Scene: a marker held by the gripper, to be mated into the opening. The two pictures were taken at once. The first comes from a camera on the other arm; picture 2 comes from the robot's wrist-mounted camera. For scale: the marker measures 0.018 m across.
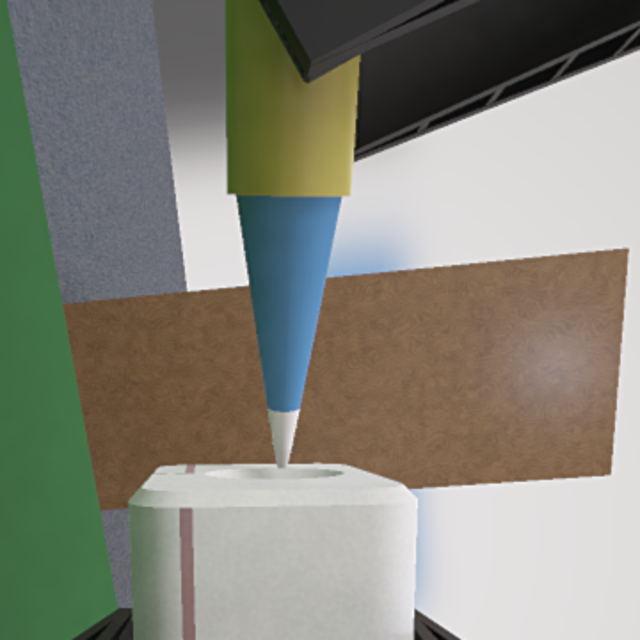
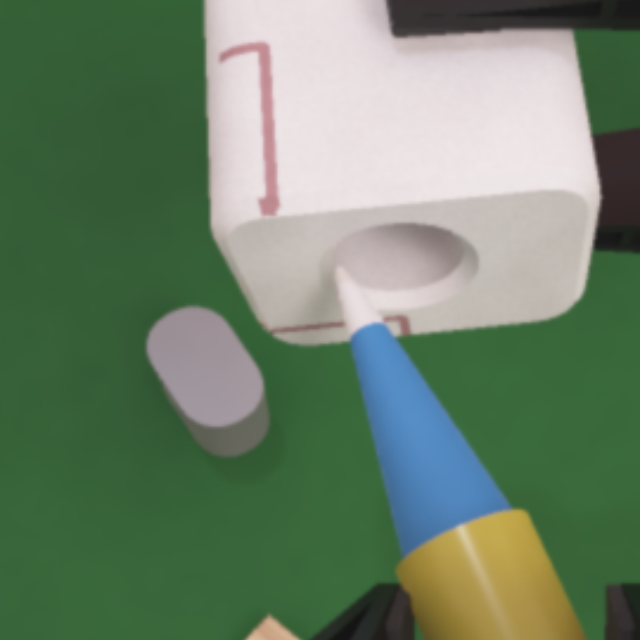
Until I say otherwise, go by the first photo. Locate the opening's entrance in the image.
[274, 472]

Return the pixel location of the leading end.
[282, 466]

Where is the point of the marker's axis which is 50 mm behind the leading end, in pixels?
[290, 132]

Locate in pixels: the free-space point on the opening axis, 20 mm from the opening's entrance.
[274, 344]

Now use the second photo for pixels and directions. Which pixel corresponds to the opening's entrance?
[399, 269]

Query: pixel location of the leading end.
[339, 270]

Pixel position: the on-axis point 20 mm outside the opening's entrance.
[412, 401]

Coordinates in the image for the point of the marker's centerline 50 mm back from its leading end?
[488, 600]

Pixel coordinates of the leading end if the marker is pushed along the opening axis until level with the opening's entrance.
[339, 267]

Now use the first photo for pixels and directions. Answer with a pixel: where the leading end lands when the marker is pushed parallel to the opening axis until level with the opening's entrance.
[282, 469]

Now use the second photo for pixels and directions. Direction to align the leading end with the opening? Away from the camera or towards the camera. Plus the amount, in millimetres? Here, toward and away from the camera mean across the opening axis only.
away, 1.4 mm
